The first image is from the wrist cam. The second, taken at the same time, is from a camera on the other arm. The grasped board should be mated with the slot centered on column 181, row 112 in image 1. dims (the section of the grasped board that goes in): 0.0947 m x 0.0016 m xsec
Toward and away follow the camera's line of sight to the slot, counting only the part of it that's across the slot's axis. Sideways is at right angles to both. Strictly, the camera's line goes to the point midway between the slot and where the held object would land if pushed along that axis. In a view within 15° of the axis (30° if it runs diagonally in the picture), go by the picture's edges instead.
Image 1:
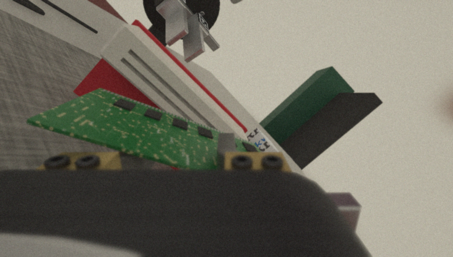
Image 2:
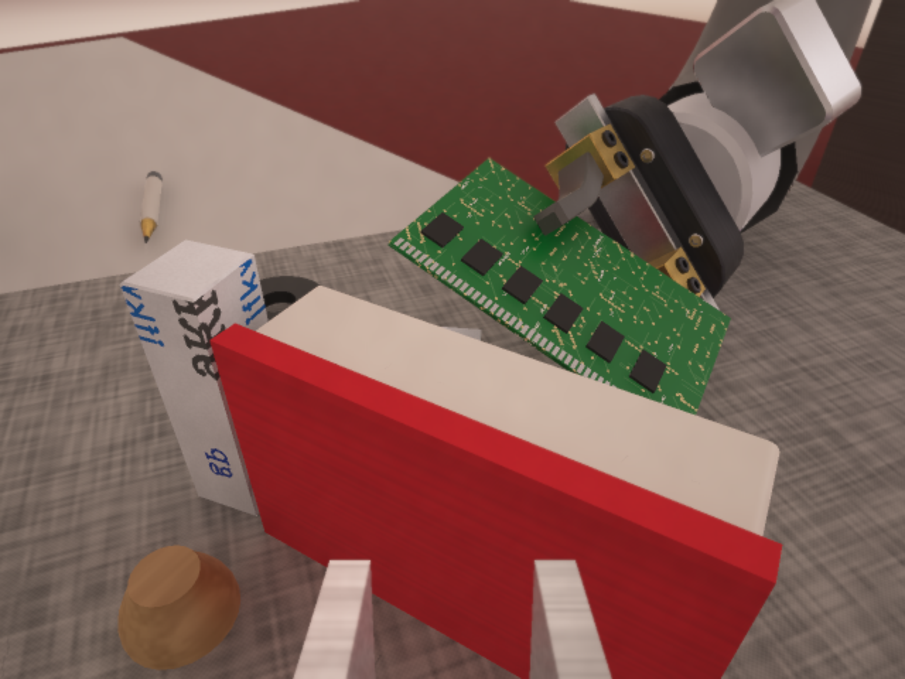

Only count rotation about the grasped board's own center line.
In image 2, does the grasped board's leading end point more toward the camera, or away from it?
toward
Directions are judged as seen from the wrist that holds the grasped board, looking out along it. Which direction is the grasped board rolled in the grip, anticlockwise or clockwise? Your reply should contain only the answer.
clockwise
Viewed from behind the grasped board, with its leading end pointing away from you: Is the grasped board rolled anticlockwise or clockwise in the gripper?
clockwise
